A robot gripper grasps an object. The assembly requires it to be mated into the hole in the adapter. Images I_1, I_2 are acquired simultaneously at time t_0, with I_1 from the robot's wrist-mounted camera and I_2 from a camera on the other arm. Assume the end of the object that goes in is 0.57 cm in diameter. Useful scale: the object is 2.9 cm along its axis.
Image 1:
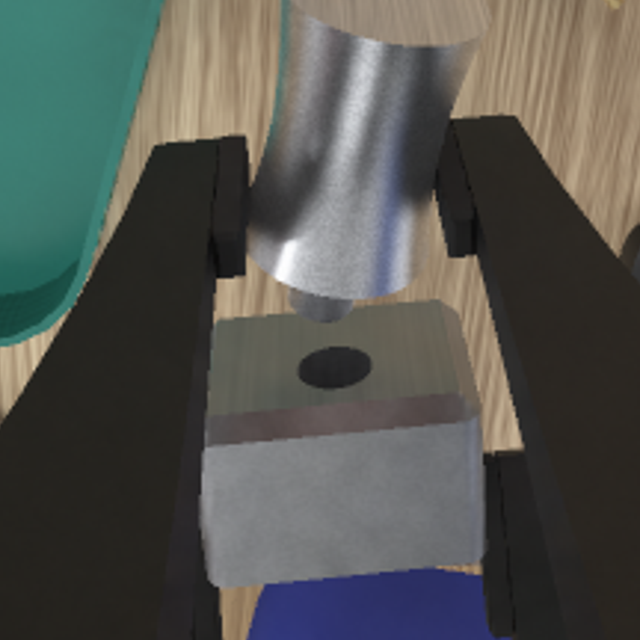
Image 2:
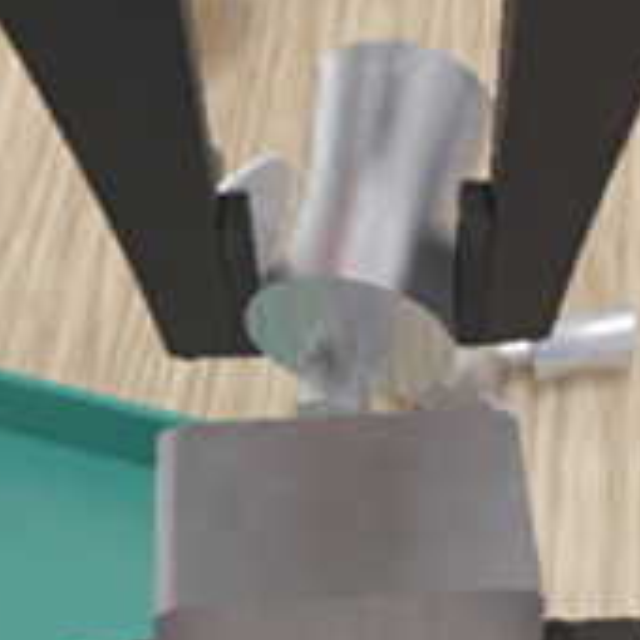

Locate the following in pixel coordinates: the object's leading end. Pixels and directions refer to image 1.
(319, 301)

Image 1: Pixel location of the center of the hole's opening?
(334, 367)

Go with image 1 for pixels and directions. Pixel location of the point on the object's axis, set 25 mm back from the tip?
(375, 44)

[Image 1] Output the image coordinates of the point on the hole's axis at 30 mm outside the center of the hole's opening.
(305, 32)

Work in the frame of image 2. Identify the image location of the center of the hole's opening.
(345, 463)

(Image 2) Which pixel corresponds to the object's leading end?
(331, 419)

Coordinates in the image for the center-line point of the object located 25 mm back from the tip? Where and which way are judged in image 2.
(392, 152)

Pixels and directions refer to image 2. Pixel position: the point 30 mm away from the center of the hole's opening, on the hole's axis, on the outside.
(328, 176)

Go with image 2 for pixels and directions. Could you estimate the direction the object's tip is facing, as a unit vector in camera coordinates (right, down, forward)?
[-0.17, 0.89, -0.42]

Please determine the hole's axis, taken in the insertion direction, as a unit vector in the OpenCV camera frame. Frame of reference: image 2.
[0.07, 0.82, -0.57]

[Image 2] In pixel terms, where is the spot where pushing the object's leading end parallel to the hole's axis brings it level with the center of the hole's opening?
(334, 479)

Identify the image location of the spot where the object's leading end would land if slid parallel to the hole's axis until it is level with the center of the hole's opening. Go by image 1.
(325, 357)

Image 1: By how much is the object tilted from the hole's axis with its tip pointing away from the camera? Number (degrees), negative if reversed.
11

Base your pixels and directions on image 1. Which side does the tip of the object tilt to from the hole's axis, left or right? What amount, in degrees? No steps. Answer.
Left, 14 degrees

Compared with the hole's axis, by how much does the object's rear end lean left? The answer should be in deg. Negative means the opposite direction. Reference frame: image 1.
-14

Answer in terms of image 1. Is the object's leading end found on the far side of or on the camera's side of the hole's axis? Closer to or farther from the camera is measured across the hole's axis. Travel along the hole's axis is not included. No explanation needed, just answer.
Far side

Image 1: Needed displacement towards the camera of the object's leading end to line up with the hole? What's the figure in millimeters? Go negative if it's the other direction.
2

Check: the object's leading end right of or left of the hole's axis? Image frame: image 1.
Left

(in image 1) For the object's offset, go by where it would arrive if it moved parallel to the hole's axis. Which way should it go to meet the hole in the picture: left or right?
Right
